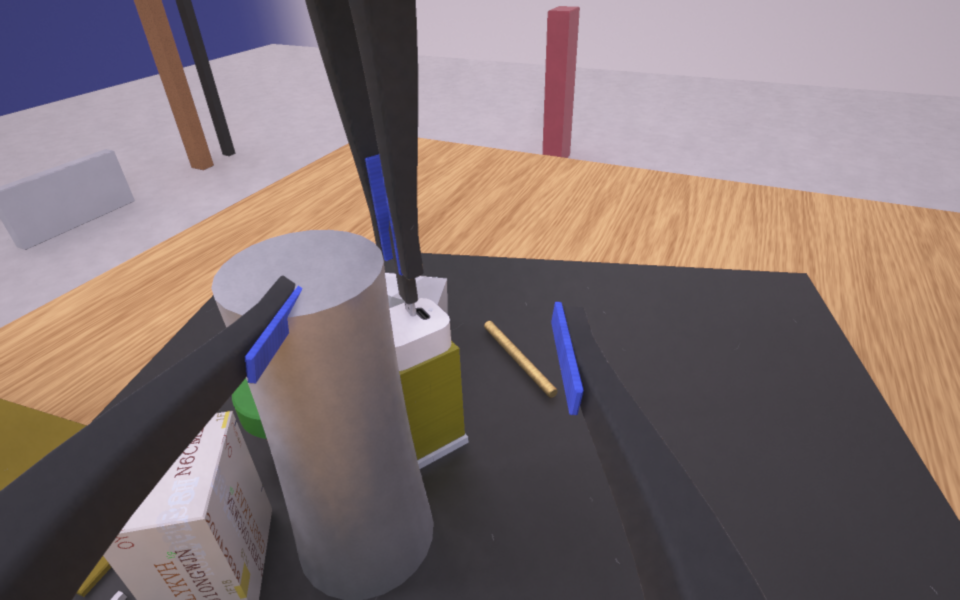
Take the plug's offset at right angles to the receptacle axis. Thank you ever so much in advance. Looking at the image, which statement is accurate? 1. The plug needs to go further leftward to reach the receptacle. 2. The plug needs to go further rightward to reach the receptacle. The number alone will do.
2
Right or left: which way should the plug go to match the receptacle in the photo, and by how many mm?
Right, 5 mm
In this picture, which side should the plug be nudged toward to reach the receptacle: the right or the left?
It should be nudged toward the right.
